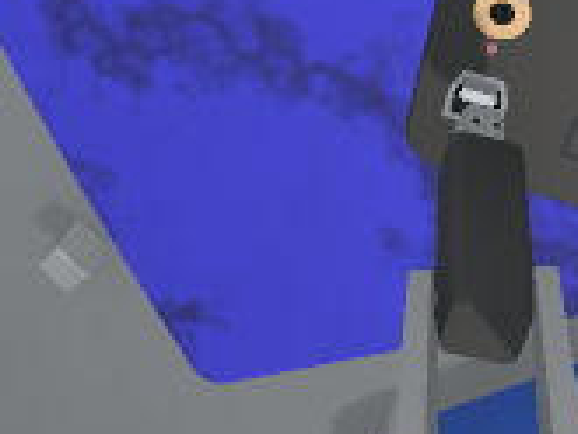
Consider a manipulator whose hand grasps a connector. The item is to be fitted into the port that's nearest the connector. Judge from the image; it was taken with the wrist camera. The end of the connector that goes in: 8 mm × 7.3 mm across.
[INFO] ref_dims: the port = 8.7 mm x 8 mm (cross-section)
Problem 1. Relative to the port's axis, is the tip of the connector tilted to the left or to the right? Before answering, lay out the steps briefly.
Tip at (480, 124)
50 mm back along its center line: (484, 316)
If it were straight, that would be at (428, 304)
The difference has a component of 57.9 px to the right
At about 7.63 px/mm, that's 57.9 / 7.63 = 7.6 mm
Its rear end leans asin(7.6 / 50) = 9° that way, so its tip points to the left
So: Left
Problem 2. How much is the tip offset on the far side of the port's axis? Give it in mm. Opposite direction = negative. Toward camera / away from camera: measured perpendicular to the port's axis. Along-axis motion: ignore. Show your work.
Tip at (480, 124), port at (477, 99)
Gap along the axis ≈ 10.4 mm
Pushed straight in, it lands at (488, 97)
Its miss has a component of 5.2 px nearer to the camera
Scale that way ≈ 4.9 px/mm
Offset = 5.2 / 4.9 = 1.1 mm
So: -1.1
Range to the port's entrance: 18.2 cm
